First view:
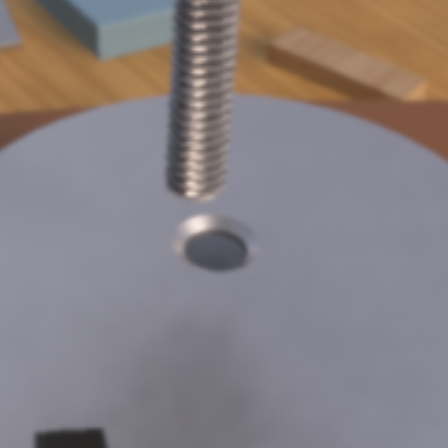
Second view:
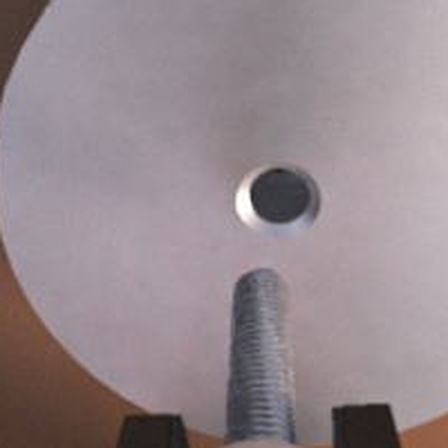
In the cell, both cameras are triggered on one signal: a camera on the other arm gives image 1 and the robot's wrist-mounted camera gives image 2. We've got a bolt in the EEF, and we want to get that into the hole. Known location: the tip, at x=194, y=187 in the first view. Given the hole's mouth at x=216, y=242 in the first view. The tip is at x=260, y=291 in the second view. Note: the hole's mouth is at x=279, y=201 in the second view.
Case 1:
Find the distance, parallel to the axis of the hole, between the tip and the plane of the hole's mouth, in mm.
17.7 mm

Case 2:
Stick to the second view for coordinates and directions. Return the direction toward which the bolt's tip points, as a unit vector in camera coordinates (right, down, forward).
[-0.05, -0.60, 0.80]

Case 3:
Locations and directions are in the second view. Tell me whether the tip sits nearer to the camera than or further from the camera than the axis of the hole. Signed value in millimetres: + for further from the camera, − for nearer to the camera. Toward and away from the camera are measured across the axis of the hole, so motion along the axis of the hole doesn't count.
+7.9

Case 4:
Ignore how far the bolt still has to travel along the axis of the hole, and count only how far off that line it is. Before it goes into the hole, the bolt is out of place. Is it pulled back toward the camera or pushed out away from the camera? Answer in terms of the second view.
Pushed out

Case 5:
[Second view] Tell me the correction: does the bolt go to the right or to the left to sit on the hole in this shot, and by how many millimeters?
To the right, 3.3 millimeters

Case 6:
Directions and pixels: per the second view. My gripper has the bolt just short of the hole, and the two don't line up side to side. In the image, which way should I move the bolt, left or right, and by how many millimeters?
Right, 3.3 mm

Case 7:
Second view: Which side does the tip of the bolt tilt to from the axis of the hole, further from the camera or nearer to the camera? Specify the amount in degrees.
7 degrees further

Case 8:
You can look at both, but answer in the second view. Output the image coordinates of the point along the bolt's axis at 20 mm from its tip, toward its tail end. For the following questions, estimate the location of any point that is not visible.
x=260, y=351

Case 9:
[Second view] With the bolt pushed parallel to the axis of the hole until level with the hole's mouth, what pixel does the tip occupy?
x=261, y=238

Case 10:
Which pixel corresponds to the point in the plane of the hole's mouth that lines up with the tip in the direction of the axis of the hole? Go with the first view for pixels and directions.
x=190, y=268

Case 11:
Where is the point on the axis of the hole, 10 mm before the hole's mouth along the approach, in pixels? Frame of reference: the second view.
x=279, y=229

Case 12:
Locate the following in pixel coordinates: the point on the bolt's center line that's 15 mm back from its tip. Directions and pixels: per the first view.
x=200, y=104

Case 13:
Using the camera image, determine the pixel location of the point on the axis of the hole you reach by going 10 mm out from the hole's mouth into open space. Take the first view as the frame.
x=219, y=198
